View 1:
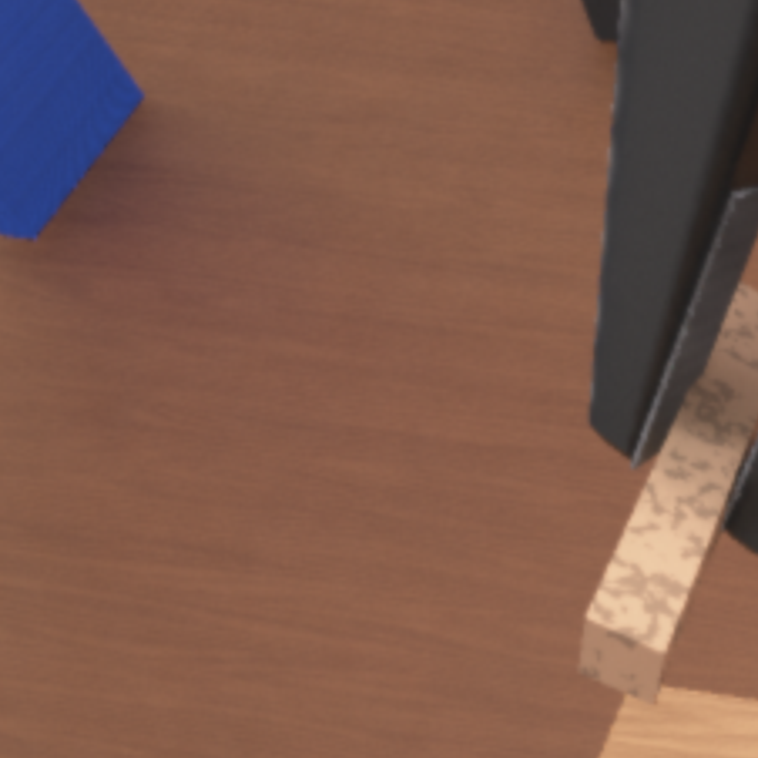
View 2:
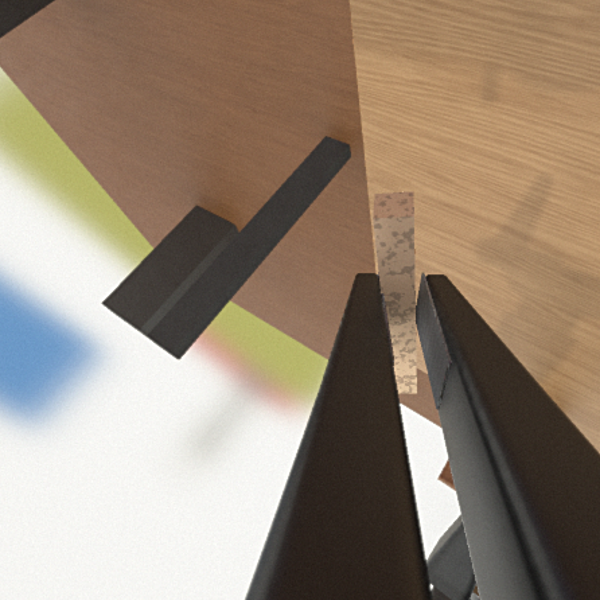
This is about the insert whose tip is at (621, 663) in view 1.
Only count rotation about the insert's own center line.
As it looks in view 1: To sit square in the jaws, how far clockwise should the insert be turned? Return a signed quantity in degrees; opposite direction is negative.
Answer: 6

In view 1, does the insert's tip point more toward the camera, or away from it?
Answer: Toward

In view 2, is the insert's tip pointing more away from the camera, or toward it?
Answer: Away

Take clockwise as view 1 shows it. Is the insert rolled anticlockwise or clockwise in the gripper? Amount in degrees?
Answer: 6 deg anticlockwise
